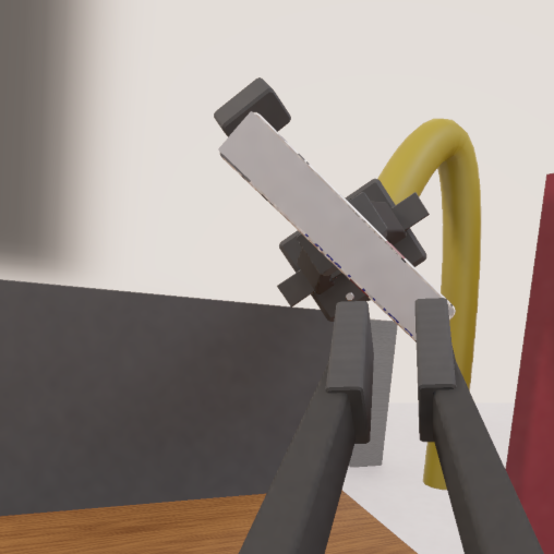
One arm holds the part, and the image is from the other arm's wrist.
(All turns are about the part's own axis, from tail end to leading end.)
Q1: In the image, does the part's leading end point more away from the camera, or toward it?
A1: toward
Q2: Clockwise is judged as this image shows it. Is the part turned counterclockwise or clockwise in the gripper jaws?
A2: counterclockwise
